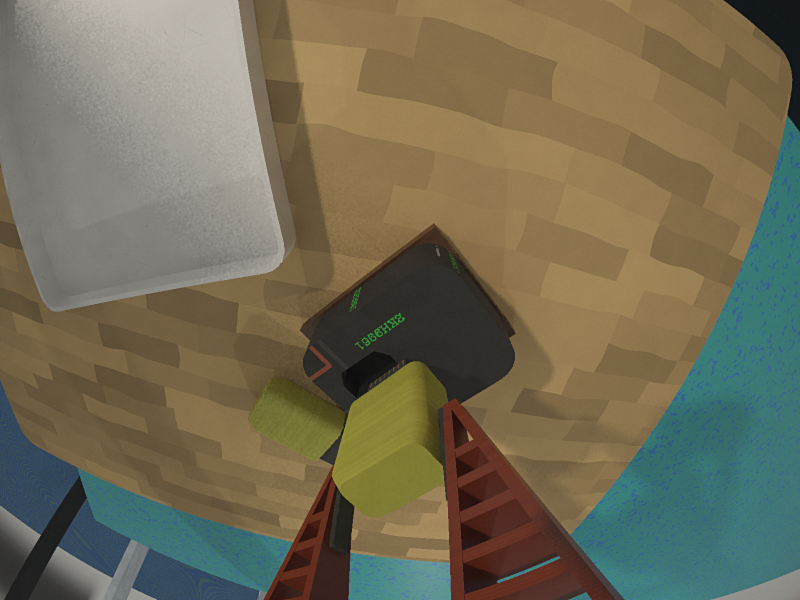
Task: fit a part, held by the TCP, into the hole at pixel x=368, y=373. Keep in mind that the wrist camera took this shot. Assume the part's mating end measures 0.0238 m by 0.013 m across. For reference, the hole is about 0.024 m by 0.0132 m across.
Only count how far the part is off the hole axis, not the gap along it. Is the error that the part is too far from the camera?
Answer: No

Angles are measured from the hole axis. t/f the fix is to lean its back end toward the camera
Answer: false

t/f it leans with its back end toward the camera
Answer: true

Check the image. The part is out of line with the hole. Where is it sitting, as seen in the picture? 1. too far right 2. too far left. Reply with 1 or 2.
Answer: 1

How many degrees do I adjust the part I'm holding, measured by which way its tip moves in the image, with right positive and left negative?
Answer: -2°

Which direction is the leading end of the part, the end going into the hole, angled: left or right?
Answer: right

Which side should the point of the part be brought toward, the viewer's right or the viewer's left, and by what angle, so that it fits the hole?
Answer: The viewer's left, 2°
